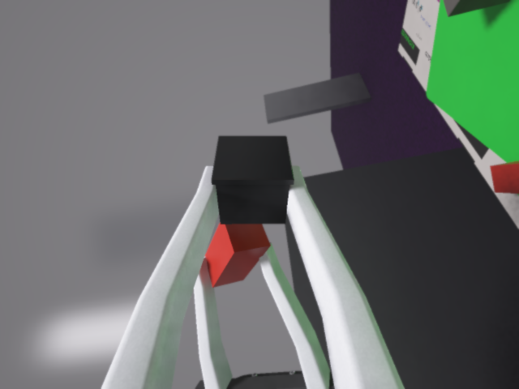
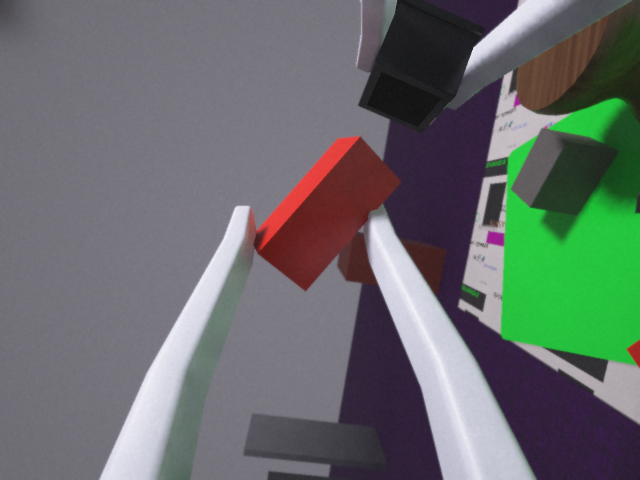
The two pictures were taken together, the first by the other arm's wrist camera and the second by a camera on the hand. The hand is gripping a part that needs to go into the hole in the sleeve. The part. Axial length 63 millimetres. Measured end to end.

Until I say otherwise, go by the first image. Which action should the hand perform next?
Swing the part's back end 19 deg right and 9 deg to the near side, pivoting on its tip. Turn it 21 deg counterclockwise, as seen from its back end. Move the part 4 mm right and 3 mm to the near side. Then push it straight in.
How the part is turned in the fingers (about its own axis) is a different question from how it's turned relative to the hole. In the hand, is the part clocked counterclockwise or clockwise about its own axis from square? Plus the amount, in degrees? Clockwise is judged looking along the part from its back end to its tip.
clockwise, 21 deg
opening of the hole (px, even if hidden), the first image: (252, 201)
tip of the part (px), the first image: (246, 231)
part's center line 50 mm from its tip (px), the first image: (227, 262)
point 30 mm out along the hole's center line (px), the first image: (253, 234)
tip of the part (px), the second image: (368, 159)
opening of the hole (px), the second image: (401, 101)
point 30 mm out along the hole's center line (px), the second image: (378, 160)
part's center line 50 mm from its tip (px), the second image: (295, 242)
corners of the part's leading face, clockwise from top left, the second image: (337, 138), (360, 136), (401, 181), (374, 177)
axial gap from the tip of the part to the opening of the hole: 30 mm
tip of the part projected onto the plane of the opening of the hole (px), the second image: (390, 101)
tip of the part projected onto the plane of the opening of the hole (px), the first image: (245, 198)
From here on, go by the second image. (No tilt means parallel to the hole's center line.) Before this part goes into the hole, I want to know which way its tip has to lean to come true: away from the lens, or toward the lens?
Away from the lens
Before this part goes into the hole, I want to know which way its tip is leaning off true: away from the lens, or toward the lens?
Toward the lens
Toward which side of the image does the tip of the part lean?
Right
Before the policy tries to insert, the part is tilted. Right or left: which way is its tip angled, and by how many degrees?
Right, 20 degrees
